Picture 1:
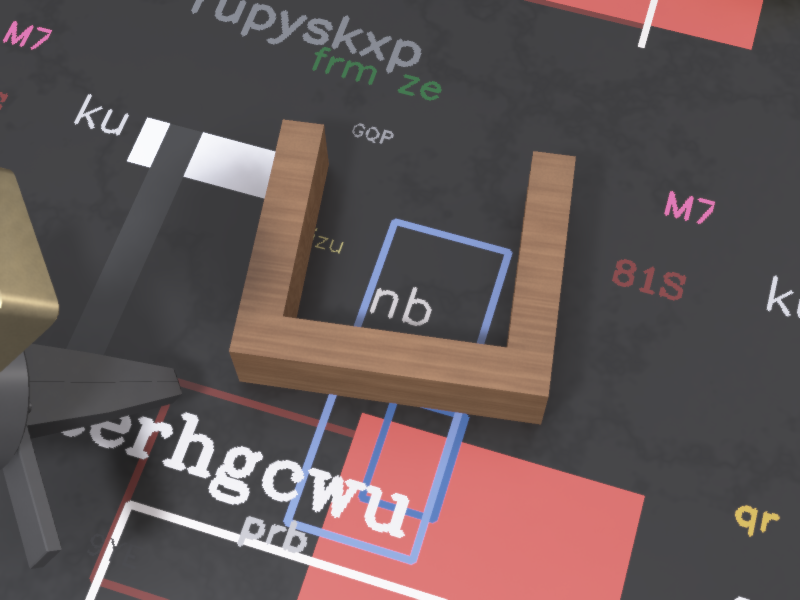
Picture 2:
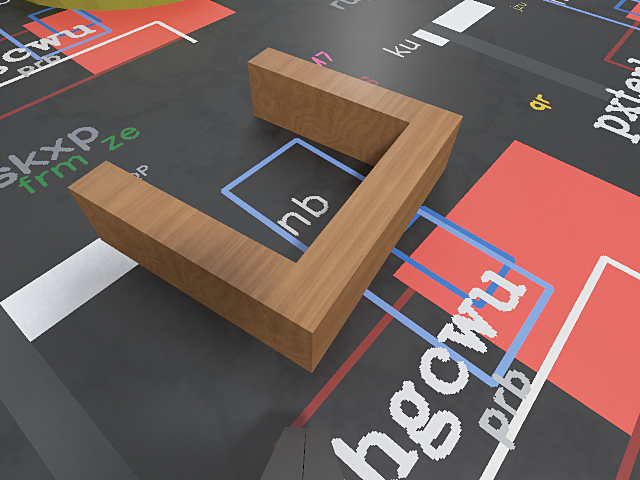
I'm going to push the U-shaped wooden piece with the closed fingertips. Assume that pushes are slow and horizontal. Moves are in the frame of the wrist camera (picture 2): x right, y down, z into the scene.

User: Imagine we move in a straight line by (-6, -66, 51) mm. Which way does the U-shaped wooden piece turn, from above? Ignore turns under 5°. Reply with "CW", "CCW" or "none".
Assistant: none

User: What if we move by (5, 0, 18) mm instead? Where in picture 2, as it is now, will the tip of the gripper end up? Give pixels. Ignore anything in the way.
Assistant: (321, 412)

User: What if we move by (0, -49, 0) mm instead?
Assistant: (305, 270)

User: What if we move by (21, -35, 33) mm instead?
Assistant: (365, 301)

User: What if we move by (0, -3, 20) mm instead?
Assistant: (307, 402)

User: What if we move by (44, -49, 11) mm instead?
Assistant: (445, 266)
